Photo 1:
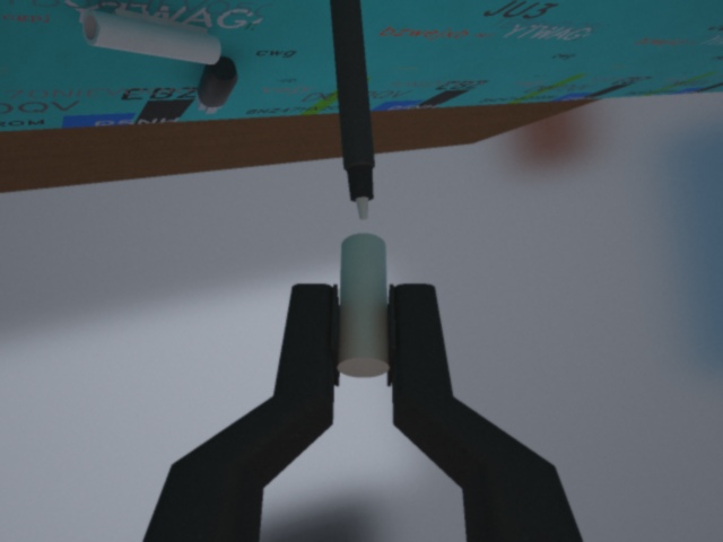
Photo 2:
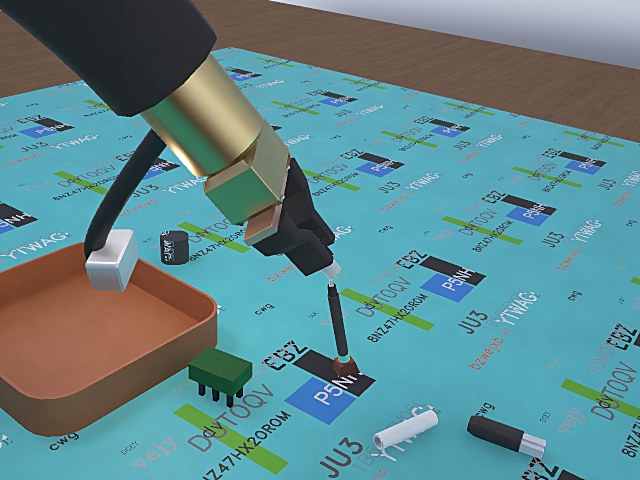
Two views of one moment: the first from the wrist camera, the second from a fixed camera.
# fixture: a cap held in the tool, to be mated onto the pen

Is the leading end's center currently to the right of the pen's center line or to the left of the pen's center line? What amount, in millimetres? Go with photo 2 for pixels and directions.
right, 3.2 mm

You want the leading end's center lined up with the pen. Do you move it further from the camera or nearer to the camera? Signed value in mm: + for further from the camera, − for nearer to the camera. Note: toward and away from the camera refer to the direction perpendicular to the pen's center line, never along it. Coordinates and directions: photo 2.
1.1

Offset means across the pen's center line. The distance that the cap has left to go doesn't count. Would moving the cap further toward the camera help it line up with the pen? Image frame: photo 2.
No

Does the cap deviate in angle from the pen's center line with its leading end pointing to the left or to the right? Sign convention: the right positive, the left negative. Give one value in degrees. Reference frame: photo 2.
26

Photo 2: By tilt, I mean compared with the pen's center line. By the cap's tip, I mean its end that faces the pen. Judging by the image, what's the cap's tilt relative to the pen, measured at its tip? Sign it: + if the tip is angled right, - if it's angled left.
26°

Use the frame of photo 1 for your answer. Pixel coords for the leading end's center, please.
[363, 245]

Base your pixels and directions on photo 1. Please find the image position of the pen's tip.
[363, 219]

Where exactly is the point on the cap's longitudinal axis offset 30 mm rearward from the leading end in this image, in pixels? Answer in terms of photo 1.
[363, 353]

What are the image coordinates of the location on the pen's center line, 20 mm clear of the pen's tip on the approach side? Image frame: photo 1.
[370, 297]

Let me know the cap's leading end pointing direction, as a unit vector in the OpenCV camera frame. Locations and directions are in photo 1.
[0.00, -0.84, 0.54]

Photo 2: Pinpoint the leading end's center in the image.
[333, 272]

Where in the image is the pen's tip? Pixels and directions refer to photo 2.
[330, 279]

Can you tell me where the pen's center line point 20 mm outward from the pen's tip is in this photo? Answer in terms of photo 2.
[326, 256]

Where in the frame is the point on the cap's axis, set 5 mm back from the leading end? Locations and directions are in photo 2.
[329, 267]

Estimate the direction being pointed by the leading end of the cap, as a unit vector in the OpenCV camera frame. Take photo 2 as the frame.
[0.56, 0.67, 0.49]

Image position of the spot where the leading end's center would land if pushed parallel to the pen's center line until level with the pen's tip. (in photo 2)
[335, 279]

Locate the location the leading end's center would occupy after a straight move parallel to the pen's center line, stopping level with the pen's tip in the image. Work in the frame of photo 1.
[361, 222]

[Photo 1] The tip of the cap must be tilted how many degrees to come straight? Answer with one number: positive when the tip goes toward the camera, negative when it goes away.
+25°

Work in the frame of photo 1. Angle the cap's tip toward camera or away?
toward

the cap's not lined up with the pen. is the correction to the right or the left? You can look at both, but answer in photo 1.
to the right

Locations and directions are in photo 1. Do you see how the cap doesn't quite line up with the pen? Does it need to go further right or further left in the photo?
It needs to go further right.
